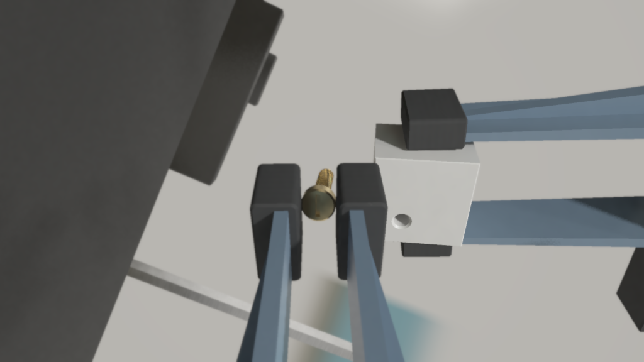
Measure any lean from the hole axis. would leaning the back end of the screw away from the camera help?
yes
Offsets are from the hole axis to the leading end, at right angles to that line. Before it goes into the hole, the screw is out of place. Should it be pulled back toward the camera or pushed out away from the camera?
Pushed out
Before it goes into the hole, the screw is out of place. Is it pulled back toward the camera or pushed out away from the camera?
Pulled back
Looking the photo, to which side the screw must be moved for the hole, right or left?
Right
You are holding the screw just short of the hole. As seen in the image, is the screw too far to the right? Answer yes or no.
No
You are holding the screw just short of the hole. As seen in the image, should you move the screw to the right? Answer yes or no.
Yes
